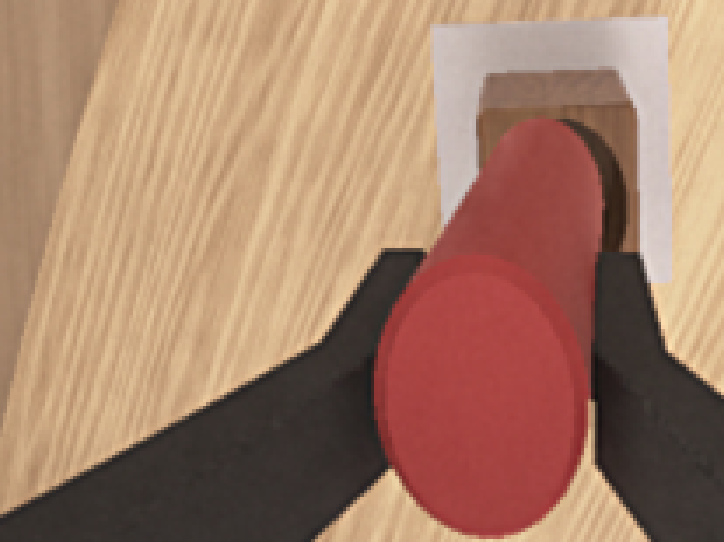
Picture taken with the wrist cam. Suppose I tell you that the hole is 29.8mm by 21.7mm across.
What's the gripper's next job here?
Tilt the held part's rear end 4 degrees right and 4 degrees to the far side, pivoting on its tip. Move the held part 0.003 m right and 0.005 m to the far side. Then guide it straight in.
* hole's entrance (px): (560, 209)
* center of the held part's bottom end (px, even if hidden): (542, 202)
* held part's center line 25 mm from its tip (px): (529, 245)
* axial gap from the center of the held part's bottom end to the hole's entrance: 0.011 m
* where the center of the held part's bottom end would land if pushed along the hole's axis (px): (541, 183)
